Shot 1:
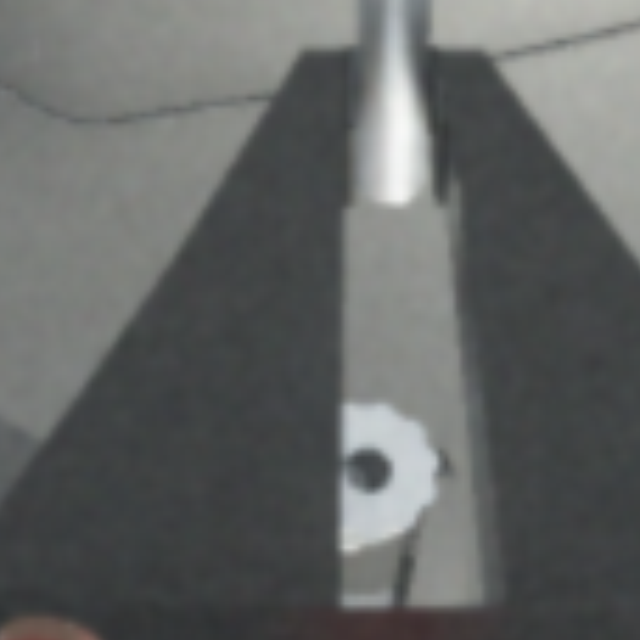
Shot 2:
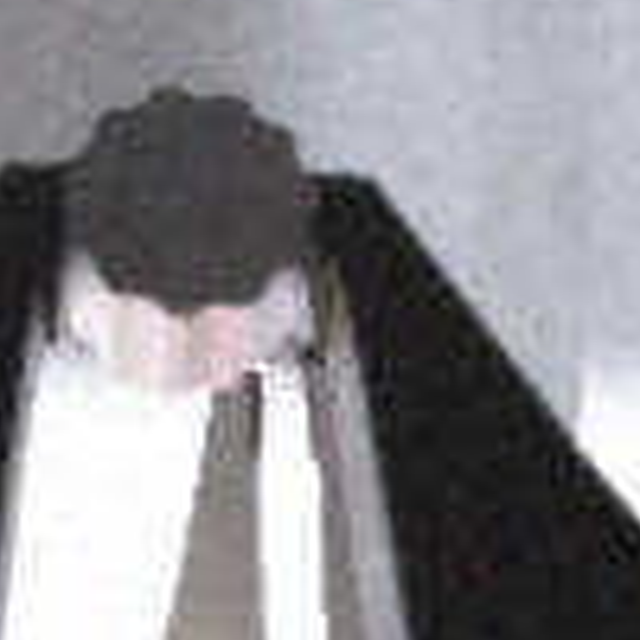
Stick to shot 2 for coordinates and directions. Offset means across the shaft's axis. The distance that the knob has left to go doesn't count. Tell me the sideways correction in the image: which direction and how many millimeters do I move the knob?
Left, 1.5 mm

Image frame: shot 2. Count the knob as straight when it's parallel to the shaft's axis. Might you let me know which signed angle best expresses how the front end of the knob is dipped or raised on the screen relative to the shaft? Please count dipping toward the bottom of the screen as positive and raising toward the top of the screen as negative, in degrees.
+16°

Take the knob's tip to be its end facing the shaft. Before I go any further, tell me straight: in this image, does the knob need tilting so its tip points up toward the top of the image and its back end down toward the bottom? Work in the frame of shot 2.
Yes

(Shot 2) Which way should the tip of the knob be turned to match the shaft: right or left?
Right

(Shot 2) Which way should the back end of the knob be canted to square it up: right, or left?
It should be canted left.
